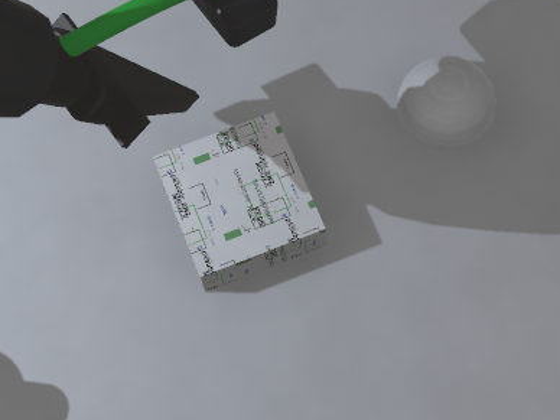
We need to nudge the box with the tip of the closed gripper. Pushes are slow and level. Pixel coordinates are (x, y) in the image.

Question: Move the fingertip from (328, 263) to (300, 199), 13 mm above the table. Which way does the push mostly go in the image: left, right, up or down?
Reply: up

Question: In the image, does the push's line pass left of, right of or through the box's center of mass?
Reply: Right of it

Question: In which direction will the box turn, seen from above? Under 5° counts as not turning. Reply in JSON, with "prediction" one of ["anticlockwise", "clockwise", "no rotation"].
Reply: {"prediction": "anticlockwise"}
